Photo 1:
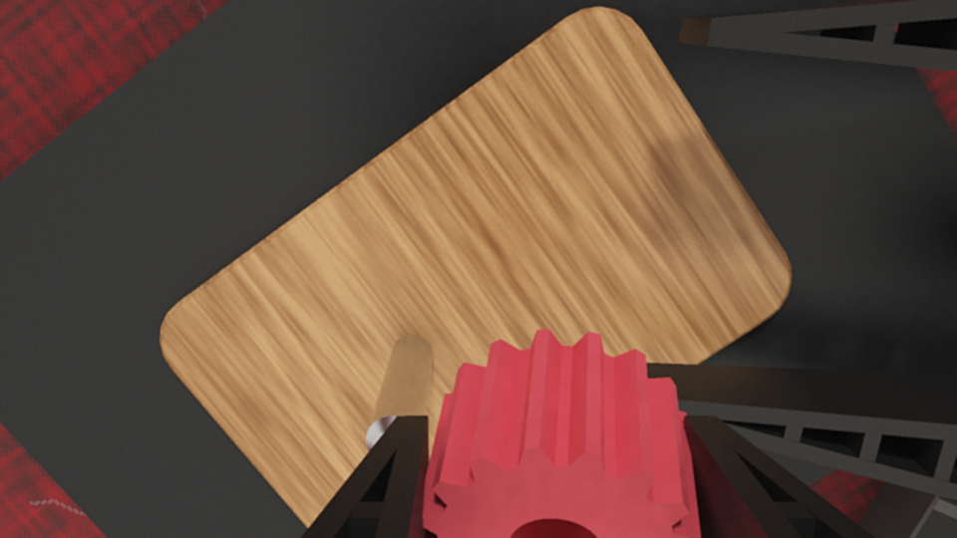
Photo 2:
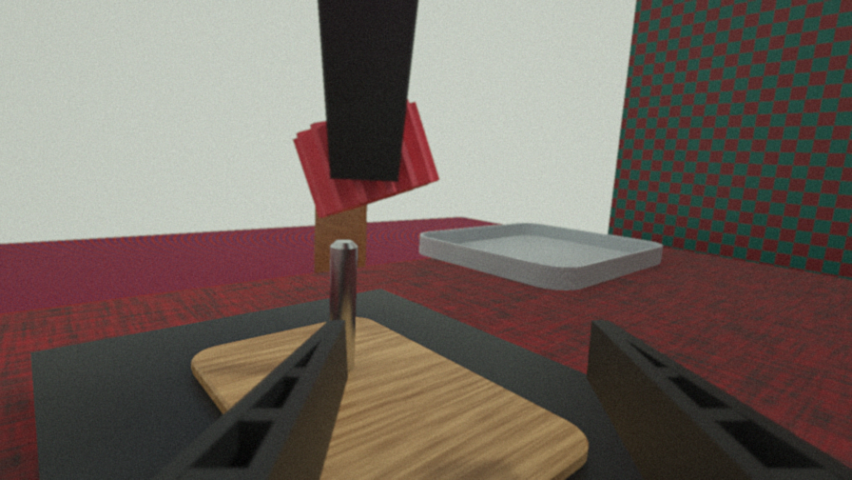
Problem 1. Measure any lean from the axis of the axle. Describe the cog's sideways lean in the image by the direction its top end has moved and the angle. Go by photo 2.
Left, 19.5°
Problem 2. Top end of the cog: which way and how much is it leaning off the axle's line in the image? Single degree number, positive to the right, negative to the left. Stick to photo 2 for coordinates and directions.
-19.5°
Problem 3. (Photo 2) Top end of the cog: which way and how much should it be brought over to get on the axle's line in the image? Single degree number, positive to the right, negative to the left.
19.5°
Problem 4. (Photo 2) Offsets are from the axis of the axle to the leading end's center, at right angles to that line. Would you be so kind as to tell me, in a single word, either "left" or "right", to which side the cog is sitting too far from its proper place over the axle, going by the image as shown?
right
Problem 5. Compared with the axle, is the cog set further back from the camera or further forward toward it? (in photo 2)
Further forward
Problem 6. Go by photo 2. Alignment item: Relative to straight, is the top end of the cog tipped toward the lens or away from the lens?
The top end is tipped 8.2° away from the lens.
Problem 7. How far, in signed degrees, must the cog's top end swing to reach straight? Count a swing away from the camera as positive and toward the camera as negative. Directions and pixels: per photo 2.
-8.2°
